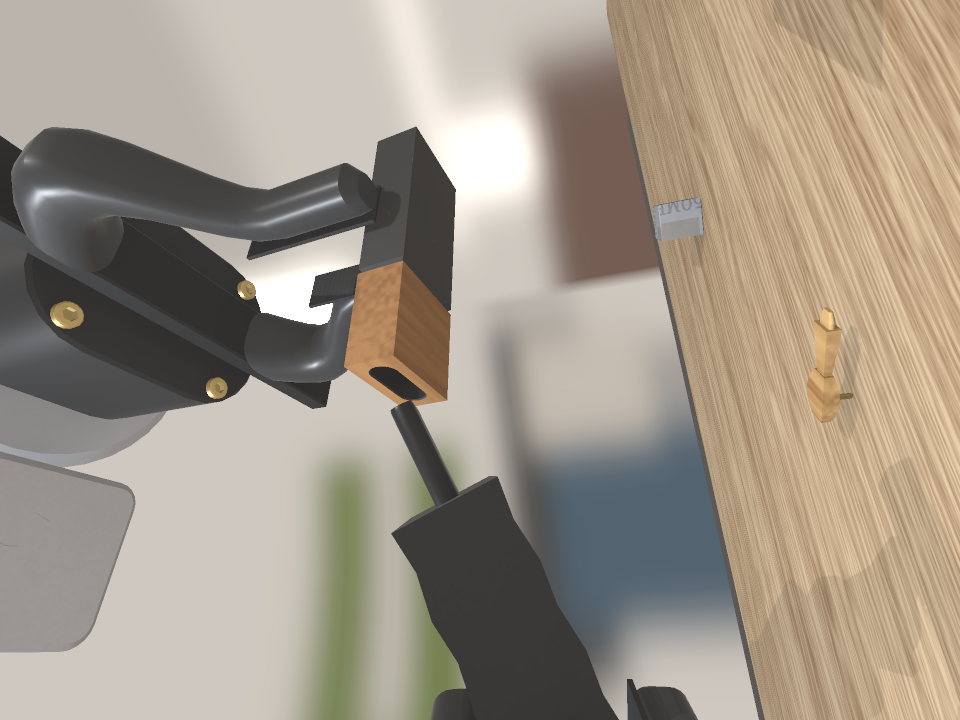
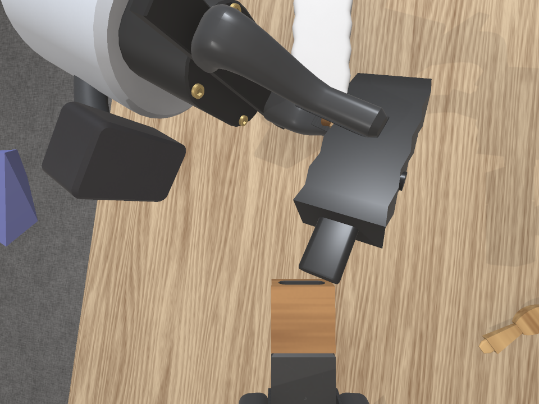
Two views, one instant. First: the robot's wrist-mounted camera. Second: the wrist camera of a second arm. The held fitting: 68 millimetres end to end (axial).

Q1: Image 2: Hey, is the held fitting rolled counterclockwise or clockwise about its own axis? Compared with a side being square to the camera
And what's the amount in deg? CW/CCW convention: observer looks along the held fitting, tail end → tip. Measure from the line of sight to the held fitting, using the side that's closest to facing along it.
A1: 13° clockwise

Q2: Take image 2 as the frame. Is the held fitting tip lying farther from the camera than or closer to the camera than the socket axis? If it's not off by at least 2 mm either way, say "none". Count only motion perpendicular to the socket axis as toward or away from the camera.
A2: none

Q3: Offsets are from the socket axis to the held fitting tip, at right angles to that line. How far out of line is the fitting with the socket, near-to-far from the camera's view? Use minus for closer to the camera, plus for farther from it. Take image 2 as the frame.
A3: -0.9 mm

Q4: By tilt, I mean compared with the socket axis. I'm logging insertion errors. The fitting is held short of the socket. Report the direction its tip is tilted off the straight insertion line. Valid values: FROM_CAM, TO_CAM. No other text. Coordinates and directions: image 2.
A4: TO_CAM

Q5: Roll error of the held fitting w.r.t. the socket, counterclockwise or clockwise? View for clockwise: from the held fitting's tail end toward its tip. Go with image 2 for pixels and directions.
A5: clockwise

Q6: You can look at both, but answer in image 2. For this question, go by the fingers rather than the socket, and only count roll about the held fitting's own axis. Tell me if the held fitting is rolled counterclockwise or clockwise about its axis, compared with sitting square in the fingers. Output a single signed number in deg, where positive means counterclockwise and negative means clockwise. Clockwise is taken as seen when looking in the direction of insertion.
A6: -4

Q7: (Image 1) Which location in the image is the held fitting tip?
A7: [404, 409]

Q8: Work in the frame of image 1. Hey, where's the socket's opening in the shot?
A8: [398, 384]

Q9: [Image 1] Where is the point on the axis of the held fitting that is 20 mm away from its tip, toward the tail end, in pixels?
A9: [461, 526]

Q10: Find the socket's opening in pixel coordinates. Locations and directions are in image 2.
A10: [301, 282]

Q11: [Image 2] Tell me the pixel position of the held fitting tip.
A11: [317, 275]

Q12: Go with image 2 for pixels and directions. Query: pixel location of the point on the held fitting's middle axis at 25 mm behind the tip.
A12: [349, 196]

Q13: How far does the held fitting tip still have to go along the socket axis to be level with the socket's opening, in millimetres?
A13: 2.1 mm

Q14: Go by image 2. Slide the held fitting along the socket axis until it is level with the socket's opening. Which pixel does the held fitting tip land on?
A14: [317, 283]

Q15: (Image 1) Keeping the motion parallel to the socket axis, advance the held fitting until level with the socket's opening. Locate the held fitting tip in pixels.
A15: [405, 396]

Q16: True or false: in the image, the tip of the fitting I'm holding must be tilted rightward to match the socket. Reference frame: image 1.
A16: True

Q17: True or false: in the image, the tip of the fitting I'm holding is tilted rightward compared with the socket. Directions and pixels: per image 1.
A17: False
